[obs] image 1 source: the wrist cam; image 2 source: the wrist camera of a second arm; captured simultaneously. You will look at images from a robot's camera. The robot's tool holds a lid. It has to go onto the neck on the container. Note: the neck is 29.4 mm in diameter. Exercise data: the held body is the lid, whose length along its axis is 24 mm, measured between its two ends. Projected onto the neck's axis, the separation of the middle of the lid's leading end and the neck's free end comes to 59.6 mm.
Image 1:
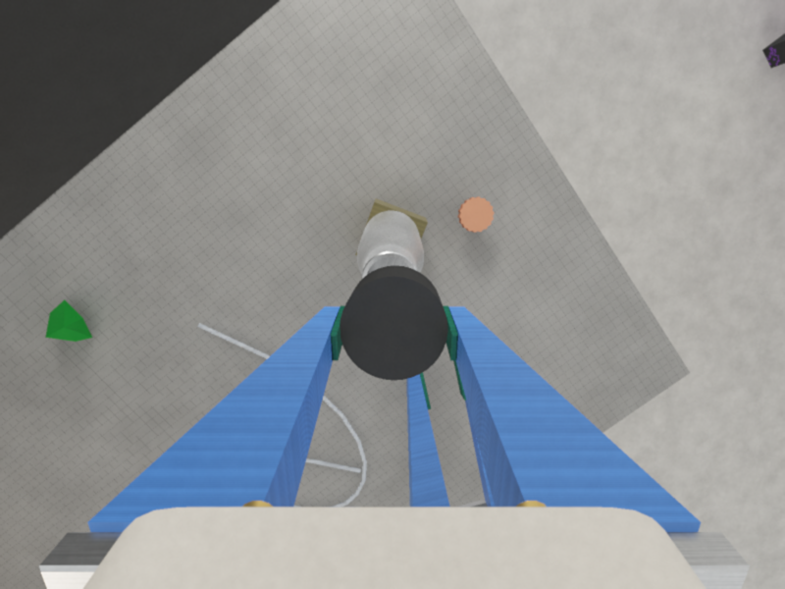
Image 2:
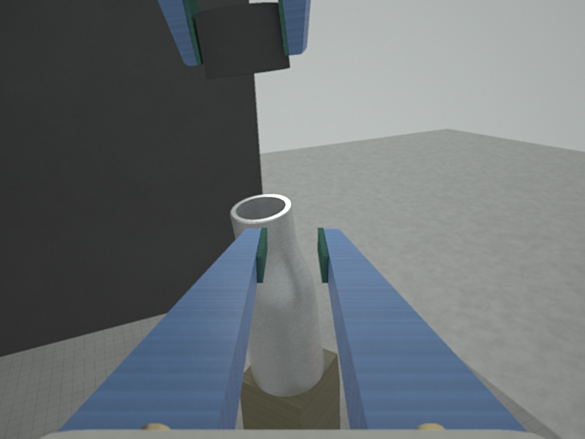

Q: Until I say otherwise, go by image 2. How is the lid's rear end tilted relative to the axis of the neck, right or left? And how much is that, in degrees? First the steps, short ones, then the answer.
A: Leading end at (248, 73)
20 mm back along its center line: (240, 20)
If it were straight, that would be at (240, 20)
The difference has a component of 0.8 px right
At about 2.53 px/mm, that's 0.8 / 2.53 = 0.3 mm
Its rear end leans asin(0.3 / 20) = 1° that way, so its leading end points left
Answer: Right, 1 degree

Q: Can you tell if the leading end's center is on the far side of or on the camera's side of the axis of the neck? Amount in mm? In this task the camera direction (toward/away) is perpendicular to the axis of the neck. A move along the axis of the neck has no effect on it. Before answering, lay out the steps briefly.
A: Image 2: leading end at (248, 73), neck at (260, 207)
Image 1: leading end at (395, 311), neck at (389, 279)
Let g be the gap along the axis, d the offset away from image 2's camera, and s the offset to the right in image 2
s ≈ 4.5 mm
In image 2 it looks 55.8 mm out along the axis: 0.9 g + 0.43 d - 0.01 s = 55.8
In image 1 it looks 11.8 mm out along the axis: 0.29 g - 0.89 d - 0.35 s = 11.8
Solving: g = 59.9 mm, d = 4.5 mm
Answer: Far side, 4.5 mm

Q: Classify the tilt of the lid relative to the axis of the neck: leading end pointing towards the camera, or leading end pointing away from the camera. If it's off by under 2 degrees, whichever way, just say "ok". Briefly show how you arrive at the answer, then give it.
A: If it were straight, the lid would be seen about 82° from end-on
It's seen about 89° from end-on
Its rear end leans 89 - 82 = 7° away from the camera, so its leading end points towards the camera
Answer: Towards
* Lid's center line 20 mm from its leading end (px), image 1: (393, 326)
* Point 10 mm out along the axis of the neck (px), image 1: (389, 285)
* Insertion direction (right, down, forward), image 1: [0.00, -0.33, 0.94]
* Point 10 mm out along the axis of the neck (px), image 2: (257, 188)
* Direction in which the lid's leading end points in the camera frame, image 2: [0.12, 0.93, 0.36]
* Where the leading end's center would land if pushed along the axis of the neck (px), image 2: (269, 201)
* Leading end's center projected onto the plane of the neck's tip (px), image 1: (395, 268)
